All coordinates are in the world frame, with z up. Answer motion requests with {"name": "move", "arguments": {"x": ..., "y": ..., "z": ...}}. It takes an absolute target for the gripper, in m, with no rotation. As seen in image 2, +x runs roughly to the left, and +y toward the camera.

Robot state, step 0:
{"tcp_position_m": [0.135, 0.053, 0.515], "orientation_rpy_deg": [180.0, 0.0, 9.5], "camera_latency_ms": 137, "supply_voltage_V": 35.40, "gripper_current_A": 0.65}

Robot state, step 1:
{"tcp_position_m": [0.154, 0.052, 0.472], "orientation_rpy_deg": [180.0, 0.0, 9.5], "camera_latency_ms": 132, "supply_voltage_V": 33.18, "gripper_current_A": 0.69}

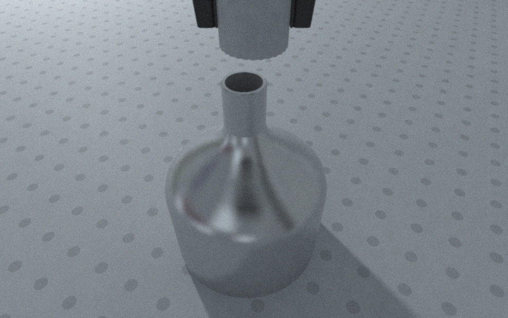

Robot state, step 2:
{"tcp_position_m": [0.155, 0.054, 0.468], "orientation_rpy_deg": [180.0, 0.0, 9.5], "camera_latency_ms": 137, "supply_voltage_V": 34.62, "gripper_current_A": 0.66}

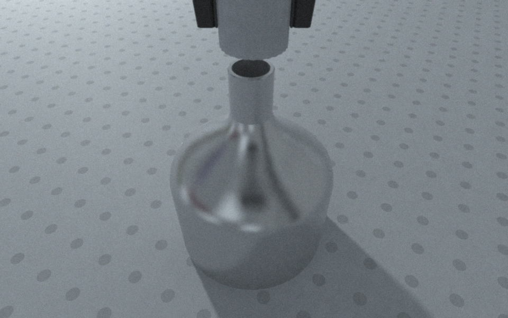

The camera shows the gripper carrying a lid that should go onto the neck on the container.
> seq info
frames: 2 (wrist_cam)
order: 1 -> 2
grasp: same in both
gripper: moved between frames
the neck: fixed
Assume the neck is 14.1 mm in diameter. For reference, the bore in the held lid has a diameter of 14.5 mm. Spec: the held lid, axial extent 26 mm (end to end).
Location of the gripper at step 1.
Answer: [0.154, 0.052, 0.472]

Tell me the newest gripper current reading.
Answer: 0.66 A

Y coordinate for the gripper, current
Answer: 0.054
